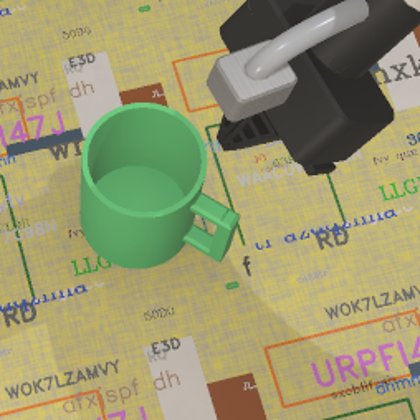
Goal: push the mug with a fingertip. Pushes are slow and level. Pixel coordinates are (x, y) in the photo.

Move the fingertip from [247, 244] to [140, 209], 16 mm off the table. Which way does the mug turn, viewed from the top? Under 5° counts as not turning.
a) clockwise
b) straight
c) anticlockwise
b
